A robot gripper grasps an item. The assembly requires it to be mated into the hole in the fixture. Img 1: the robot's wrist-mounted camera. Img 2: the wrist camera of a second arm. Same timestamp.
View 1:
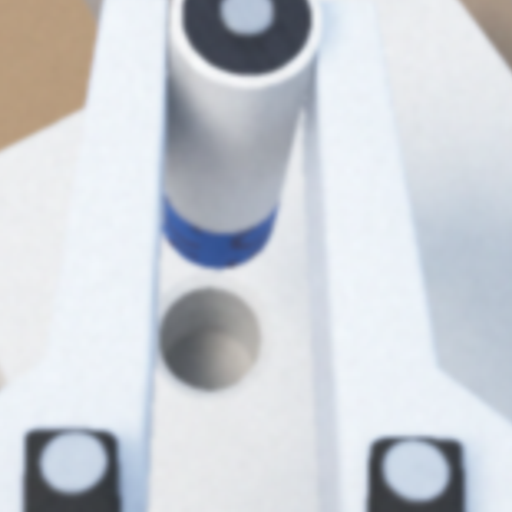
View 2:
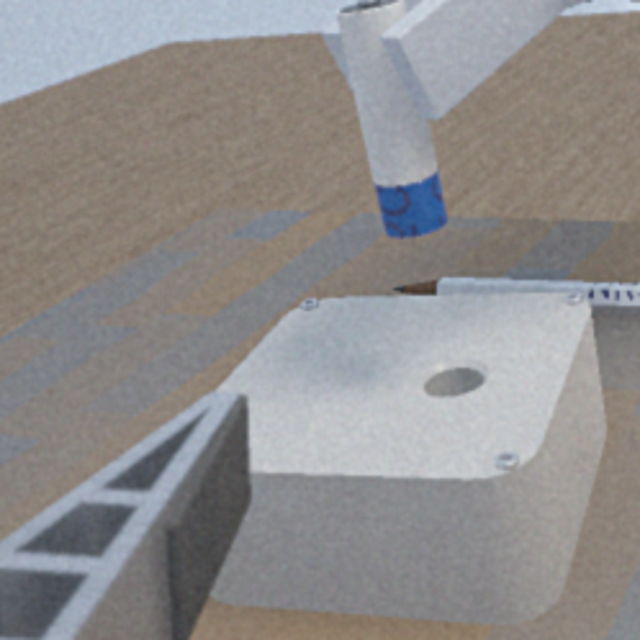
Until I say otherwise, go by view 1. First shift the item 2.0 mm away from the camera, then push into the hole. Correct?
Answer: Not yet. That move goes the wrong way. Move the item 2.0 mm towards the camera. Then push it straight in.
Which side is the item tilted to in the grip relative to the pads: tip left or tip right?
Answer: Left
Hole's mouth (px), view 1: [210, 334]
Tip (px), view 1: [217, 213]
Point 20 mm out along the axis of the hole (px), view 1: [213, 285]
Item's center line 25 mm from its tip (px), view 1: [230, 126]
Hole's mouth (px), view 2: [453, 377]
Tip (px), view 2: [416, 227]
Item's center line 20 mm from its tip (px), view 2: [398, 142]
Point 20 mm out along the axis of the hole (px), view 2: [438, 302]
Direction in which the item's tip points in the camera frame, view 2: [0.18, 0.93, 0.32]
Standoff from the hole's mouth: 39.7 mm
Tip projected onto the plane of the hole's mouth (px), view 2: [446, 381]
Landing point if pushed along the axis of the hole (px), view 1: [210, 320]
